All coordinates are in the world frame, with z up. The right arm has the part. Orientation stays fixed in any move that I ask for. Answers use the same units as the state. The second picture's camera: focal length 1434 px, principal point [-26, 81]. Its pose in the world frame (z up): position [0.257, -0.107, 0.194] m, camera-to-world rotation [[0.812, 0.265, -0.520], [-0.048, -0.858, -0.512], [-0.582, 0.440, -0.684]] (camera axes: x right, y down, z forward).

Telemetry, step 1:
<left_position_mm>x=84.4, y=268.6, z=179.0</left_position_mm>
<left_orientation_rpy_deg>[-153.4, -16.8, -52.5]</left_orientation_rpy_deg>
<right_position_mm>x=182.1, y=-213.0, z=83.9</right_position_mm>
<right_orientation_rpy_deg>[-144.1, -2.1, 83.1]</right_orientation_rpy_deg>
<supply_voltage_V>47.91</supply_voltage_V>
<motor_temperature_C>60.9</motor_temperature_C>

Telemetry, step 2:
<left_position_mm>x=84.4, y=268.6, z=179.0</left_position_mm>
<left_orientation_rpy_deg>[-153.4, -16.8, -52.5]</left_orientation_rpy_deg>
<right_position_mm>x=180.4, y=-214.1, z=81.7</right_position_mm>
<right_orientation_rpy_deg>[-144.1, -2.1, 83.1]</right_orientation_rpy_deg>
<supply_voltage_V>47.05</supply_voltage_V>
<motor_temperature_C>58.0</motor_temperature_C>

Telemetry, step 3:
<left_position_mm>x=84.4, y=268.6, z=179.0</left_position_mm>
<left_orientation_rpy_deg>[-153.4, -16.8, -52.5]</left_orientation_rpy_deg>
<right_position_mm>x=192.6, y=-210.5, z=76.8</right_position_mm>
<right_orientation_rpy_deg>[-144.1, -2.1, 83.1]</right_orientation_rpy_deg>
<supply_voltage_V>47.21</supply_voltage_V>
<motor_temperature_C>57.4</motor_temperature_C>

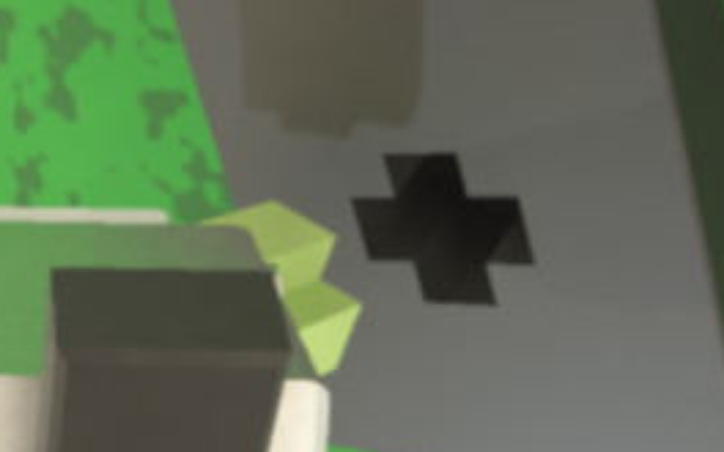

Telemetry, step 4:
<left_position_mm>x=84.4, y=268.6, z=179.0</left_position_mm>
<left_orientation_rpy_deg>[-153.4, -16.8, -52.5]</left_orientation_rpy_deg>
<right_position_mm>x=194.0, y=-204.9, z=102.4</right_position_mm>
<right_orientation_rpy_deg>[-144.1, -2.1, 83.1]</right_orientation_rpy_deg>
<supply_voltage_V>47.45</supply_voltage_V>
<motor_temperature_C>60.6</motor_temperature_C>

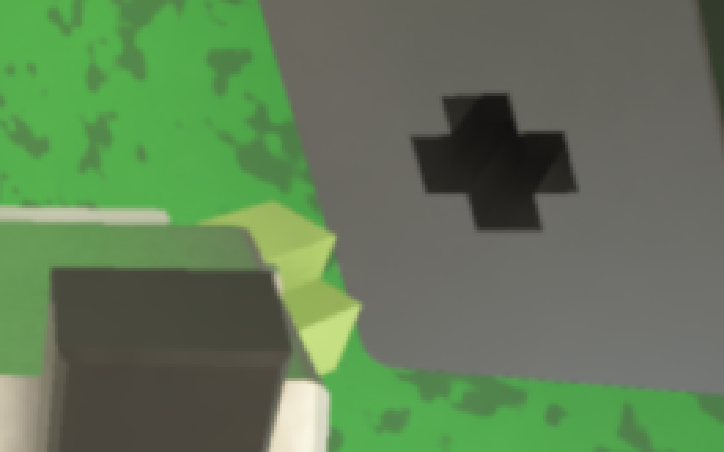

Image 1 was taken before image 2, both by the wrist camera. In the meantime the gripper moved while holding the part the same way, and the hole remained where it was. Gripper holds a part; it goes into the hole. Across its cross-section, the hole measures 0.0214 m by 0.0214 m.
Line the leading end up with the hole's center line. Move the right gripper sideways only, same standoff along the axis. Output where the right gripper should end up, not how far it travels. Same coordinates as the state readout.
x=207.7, y=-203.0, z=102.4

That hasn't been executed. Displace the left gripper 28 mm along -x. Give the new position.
x=56.4, y=268.6, z=179.0

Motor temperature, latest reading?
60.6 C

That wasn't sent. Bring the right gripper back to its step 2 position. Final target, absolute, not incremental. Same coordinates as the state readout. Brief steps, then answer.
Now at x=194.0, y=-204.9, z=102.4
Move by x=-13.6, y=-9.2, z=-20.7
x: 194.0 - 13.6 = 180.4
y: -204.9 - 9.2 = -214.1
z: 102.4 - 20.7 = 81.7
Final answer: x=180.4, y=-214.1, z=81.7
